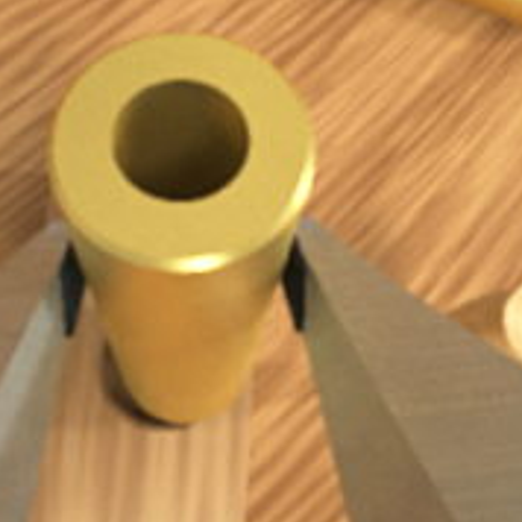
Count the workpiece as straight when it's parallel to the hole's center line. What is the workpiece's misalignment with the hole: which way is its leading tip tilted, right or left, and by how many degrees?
Right, 9 degrees
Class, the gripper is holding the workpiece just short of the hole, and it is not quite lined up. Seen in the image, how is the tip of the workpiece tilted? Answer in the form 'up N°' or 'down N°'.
down 6°
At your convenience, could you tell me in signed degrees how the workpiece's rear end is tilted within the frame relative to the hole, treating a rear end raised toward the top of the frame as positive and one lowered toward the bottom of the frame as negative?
+6°
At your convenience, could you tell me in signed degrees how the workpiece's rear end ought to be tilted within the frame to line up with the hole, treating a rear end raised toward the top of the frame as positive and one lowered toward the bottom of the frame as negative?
-6°
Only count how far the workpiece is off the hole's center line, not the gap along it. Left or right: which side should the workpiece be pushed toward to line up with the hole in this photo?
left
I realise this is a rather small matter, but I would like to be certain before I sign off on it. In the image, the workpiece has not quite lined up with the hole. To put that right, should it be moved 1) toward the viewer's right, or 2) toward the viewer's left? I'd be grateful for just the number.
2
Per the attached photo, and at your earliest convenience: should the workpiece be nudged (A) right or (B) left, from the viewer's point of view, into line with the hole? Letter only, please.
B
